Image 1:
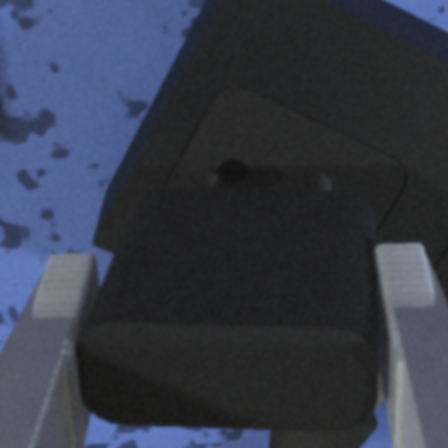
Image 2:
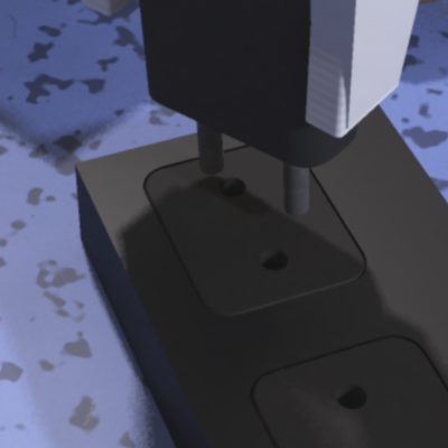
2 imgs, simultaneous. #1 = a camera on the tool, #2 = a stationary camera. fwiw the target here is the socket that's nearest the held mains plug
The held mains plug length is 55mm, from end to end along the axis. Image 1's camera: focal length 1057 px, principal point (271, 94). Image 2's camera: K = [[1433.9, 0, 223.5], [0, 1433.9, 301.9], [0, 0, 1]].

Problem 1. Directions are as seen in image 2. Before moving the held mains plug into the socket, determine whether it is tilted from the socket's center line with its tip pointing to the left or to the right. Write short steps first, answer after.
Tip at (253, 188)
30 mm back along its center line: (247, 47)
If it were straight, that would be at (260, 55)
The difference has a component of 13.7 px to the left
At about 6.19 px/mm, that's 13.7 / 6.19 = 2.2 mm
Its back end leans asin(2.2 / 30) = 4° that way, so its tip points to the right
So: right

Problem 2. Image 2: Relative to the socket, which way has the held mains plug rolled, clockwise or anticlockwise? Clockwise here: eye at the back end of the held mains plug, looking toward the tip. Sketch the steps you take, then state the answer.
Across its tip, its midline runs from (203, 164) to (306, 214)
Matched to the socket, that would run from (229, 151) to (279, 228)
So it's rolled about 29° anticlockwise
So: anticlockwise

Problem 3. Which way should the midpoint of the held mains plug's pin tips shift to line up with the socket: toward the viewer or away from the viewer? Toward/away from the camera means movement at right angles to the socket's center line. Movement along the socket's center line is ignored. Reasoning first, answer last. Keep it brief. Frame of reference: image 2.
Image 2: tip at (253, 188), socket at (252, 222)
Image 1: tip at (263, 182), socket at (281, 193)
Let g be the gap along the axis, d the offset away from image 2's camera, and s the offset to the right in image 2
s ≈ -0.1 mm
In image 2 it looks 6.0 mm out along the axis: 0.7 g + 0.72 d = 6.0
In image 1 it looks -2.1 mm out along the axis: 0.48 g - 0.72 d - 0.5 s = -2.1
Solving: g = 3.3 mm, d = 5.2 mm
So: toward

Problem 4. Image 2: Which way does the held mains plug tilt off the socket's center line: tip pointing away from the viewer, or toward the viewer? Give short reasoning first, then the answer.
If it were straight, the held mains plug would be seen about 46° from end-on
It's seen about 50° from end-on
Its back end leans 50 - 46 = 4° away from the viewer, so its tip points toward the viewer
So: toward
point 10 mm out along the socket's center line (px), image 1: (282, 222)
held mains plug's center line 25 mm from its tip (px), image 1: (248, 259)
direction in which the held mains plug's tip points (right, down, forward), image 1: [0.08, -0.38, 0.92]
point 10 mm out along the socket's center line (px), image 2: (254, 181)
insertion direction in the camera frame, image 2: [-0.02, 0.66, 0.75]
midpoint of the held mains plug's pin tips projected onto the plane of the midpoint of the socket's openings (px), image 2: (253, 202)
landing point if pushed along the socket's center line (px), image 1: (262, 173)

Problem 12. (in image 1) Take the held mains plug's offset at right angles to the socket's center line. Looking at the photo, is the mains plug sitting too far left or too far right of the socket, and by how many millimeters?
Too far left, 3.0 mm

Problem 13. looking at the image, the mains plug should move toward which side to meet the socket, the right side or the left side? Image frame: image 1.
the right side
